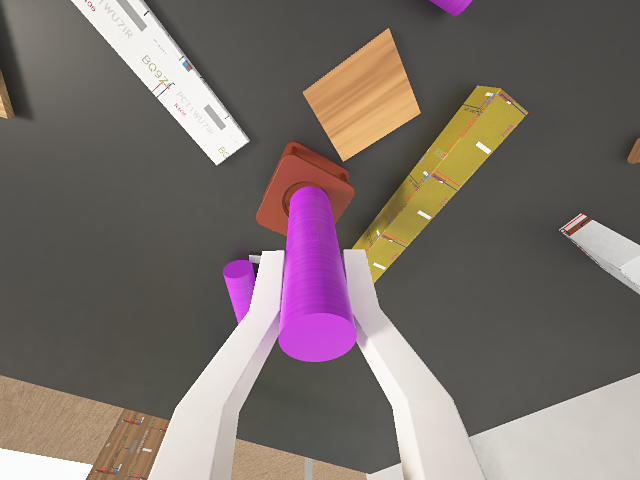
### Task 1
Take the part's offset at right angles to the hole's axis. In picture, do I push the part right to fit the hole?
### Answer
No

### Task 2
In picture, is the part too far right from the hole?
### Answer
Yes

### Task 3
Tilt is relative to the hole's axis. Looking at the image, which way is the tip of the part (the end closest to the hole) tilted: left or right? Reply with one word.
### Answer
left

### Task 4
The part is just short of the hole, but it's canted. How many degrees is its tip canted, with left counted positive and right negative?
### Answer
+1.7°

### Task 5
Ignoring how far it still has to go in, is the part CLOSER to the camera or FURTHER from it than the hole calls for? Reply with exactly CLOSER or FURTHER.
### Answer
CLOSER
